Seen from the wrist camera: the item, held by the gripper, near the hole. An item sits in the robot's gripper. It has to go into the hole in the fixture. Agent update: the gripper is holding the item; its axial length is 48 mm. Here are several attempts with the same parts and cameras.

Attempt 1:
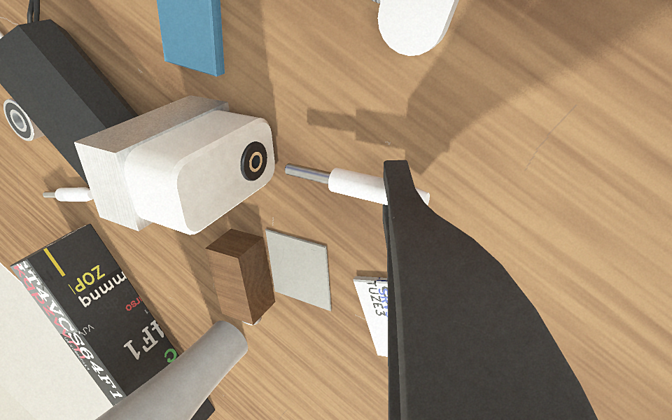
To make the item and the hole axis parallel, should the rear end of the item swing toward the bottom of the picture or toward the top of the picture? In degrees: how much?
0 deg
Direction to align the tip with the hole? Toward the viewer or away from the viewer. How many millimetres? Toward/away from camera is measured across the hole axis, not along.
0 mm
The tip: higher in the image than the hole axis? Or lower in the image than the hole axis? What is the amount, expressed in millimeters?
0 mm
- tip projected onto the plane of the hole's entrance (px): [256, 161]
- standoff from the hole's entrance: 13 mm

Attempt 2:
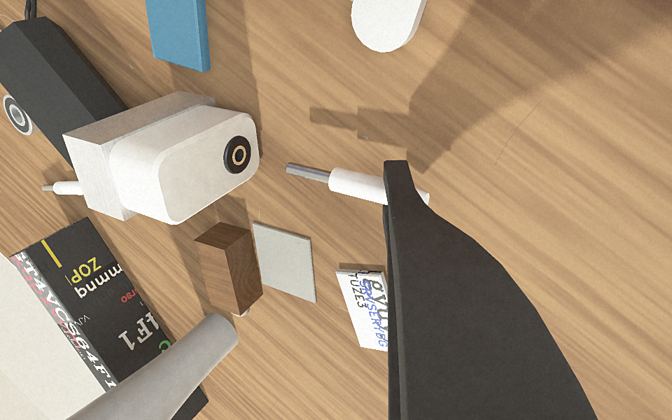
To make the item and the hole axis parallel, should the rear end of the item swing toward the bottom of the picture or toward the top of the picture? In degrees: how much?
0 deg
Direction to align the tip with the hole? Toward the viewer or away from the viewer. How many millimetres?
0 mm
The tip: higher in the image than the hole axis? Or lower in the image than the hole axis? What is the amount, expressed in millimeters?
0 mm
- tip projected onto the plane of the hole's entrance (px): [239, 155]
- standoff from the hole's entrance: 21 mm

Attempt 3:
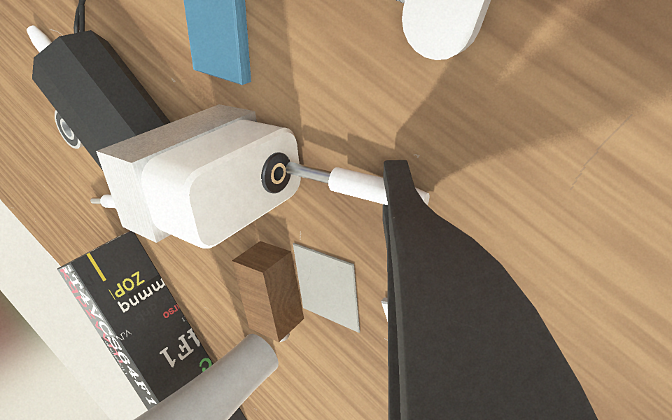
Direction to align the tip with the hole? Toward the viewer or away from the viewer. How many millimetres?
4 mm toward
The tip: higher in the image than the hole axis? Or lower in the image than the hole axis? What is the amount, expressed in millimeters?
3 mm higher
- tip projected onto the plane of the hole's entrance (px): [287, 167]
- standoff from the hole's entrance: 0 mm

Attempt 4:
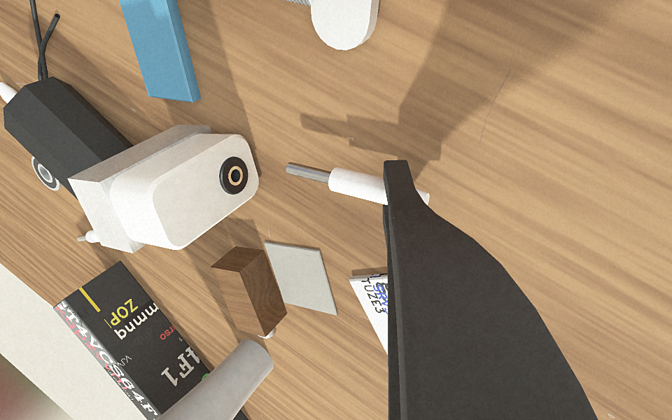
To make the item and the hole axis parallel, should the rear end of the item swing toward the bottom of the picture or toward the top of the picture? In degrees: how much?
8 deg up
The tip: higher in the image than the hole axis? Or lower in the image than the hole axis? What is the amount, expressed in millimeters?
4 mm higher
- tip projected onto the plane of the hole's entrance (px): [236, 164]
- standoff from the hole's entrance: 24 mm

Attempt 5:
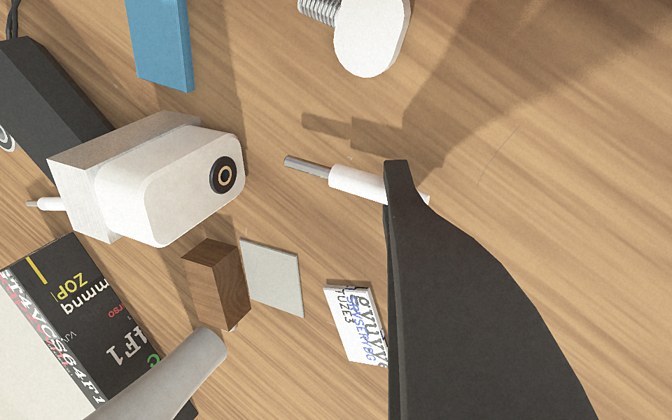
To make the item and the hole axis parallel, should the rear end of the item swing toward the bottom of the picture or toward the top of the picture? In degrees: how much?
4 deg up
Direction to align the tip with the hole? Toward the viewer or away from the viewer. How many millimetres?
2 mm away
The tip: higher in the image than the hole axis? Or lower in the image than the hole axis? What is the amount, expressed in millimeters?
10 mm higher
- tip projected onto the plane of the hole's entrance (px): [227, 147]
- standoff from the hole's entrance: 25 mm

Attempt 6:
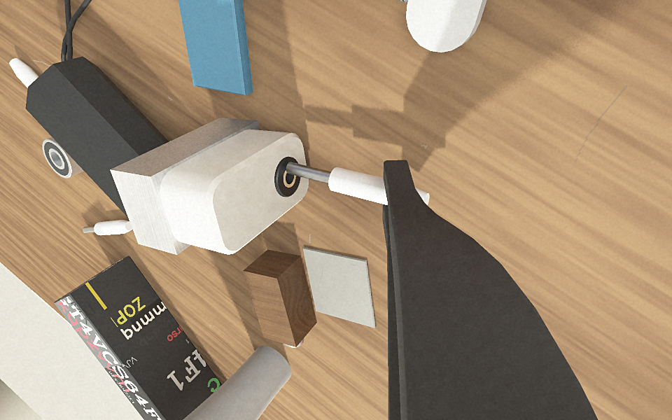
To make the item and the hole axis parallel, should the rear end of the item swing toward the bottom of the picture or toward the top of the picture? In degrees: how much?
5 deg up
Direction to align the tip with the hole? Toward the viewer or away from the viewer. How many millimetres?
2 mm away
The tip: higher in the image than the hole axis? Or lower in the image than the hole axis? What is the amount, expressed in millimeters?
3 mm higher
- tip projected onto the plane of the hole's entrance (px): [287, 167]
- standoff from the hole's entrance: 0 mm

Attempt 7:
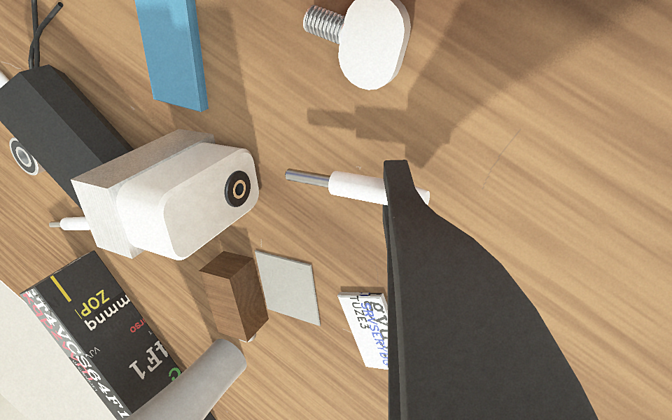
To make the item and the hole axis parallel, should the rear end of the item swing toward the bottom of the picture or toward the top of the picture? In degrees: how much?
0 deg
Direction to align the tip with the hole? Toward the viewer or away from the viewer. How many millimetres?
6 mm away
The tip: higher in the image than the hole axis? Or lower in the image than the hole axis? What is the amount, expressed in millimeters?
8 mm higher
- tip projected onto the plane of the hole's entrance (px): [232, 164]
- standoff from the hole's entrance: 24 mm

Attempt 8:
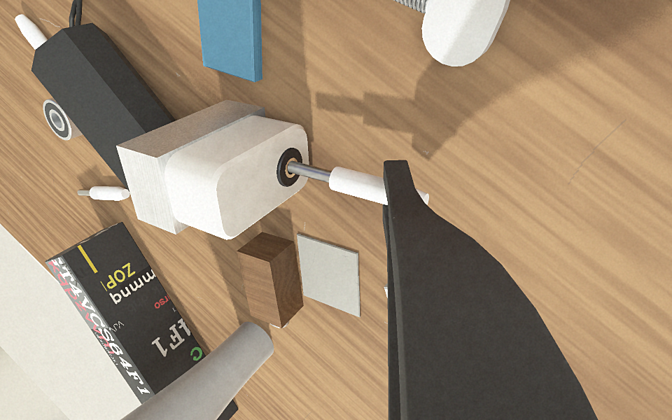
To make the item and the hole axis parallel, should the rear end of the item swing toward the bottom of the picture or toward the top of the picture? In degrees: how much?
0 deg
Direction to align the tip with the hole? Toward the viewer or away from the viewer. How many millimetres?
4 mm away
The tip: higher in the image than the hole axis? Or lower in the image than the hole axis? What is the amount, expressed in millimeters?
0 mm
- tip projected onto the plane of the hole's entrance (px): [284, 164]
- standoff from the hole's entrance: 2 mm
